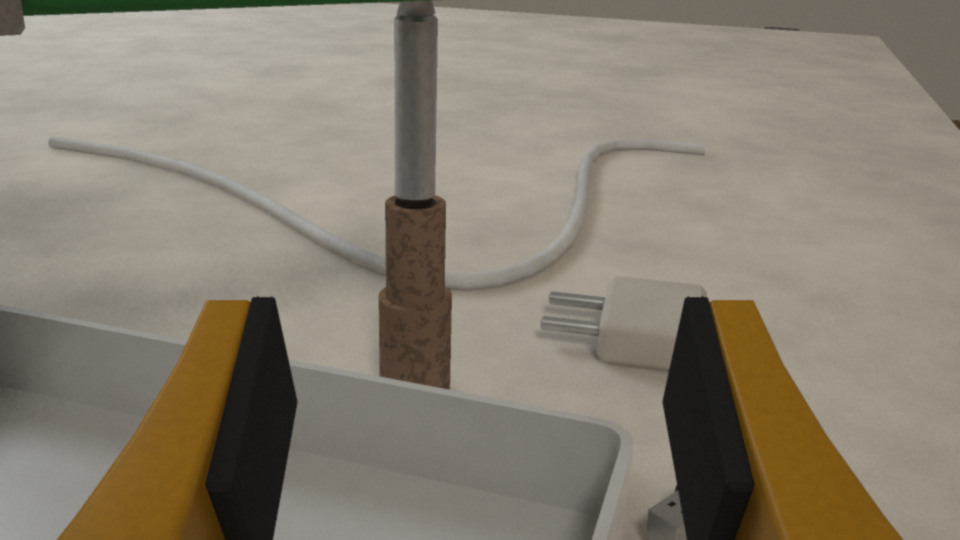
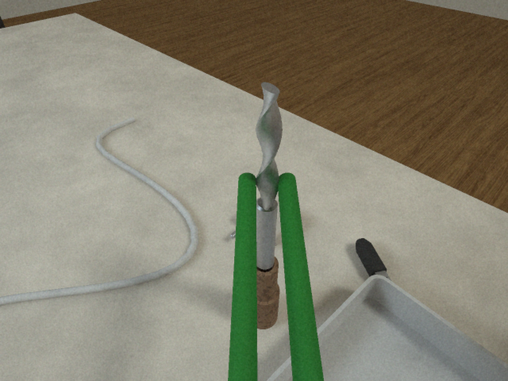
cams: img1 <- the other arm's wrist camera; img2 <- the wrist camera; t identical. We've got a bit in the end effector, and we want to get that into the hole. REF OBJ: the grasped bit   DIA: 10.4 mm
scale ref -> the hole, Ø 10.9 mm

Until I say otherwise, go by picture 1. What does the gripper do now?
It's lined up and straight, so guide it straight in.
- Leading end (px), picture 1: (414, 197)
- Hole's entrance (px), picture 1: (415, 202)
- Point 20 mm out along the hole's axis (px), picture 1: (415, 126)
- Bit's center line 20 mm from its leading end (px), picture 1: (415, 121)
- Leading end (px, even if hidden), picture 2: (264, 262)
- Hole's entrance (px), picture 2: (264, 263)
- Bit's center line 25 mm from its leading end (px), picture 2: (265, 232)
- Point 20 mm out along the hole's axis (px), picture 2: (265, 240)
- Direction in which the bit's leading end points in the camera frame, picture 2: [0.00, 0.75, 0.67]
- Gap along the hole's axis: 0.14 cm
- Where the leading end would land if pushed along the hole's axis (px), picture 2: (264, 264)
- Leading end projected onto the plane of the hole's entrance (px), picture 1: (414, 202)
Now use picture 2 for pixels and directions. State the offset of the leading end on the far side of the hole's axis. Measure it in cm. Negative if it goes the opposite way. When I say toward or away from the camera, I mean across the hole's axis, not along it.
-0.02
